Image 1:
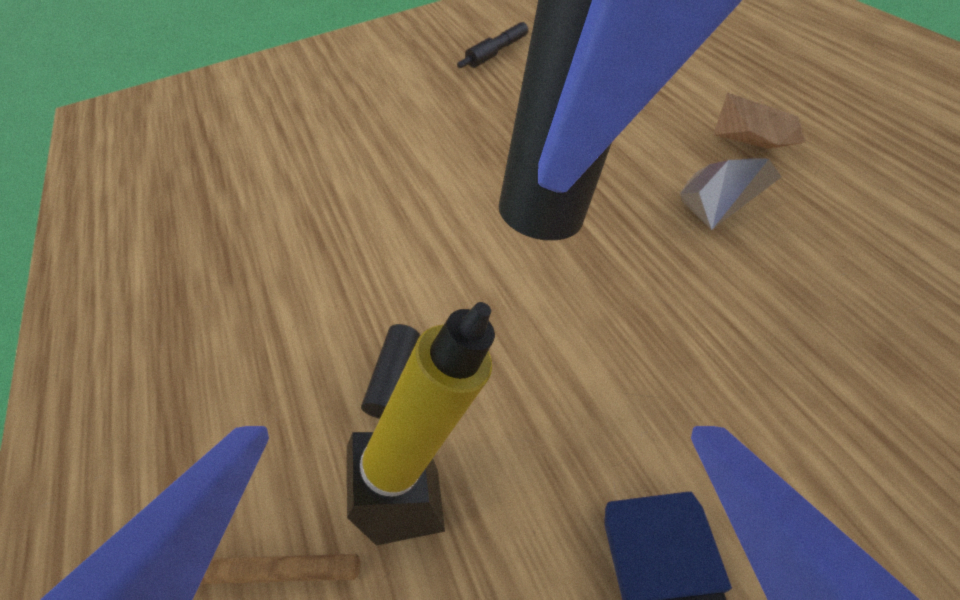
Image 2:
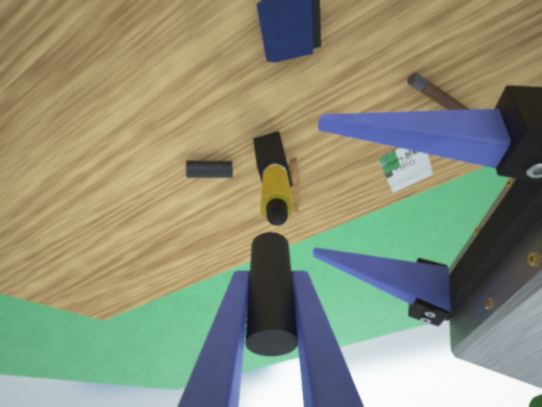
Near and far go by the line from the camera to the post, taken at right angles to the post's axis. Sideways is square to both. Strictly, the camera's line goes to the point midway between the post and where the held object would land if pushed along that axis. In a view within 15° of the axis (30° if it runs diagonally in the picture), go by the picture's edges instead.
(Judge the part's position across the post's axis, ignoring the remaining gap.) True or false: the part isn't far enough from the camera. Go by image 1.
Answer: False
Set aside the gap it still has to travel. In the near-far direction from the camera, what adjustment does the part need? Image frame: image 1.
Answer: Move it nearer the camera.
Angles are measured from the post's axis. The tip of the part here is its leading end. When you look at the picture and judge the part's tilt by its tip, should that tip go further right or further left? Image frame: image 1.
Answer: The tip should go further left.
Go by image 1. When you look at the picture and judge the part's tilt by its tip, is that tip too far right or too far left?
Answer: The tip is too far right.
